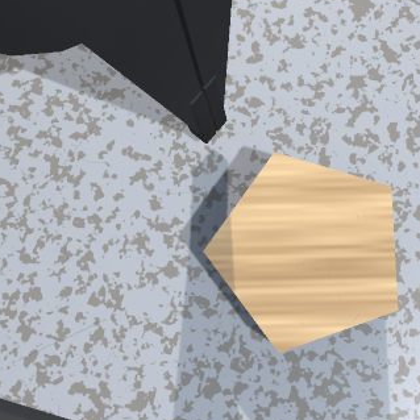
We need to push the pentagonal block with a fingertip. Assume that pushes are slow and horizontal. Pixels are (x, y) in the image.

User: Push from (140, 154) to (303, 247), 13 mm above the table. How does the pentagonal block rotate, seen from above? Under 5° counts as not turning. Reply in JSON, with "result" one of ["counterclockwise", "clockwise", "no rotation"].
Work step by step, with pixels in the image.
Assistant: In the image, it goes mostly right.
The center of mass is at (306, 251).
The push's line passes through the center of mass.
Pushing right, through the center of mass, slides it with almost no turn.
Answer: {"result": "no rotation"}
